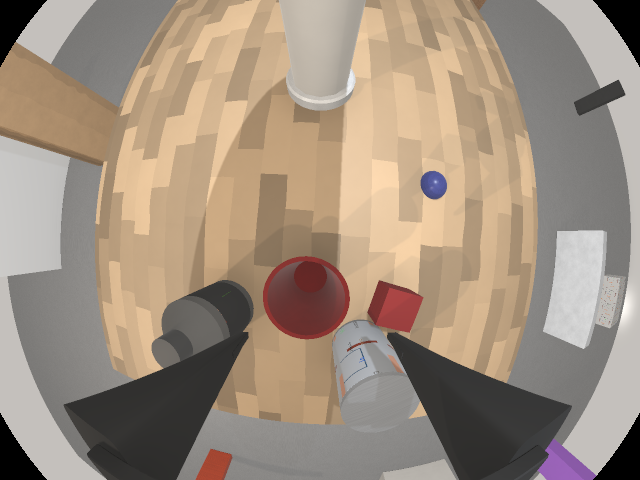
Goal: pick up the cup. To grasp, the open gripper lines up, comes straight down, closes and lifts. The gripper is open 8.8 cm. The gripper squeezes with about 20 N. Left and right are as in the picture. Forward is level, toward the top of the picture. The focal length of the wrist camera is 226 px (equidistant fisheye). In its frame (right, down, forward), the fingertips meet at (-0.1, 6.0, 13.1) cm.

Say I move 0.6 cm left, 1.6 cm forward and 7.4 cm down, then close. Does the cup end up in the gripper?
Yes
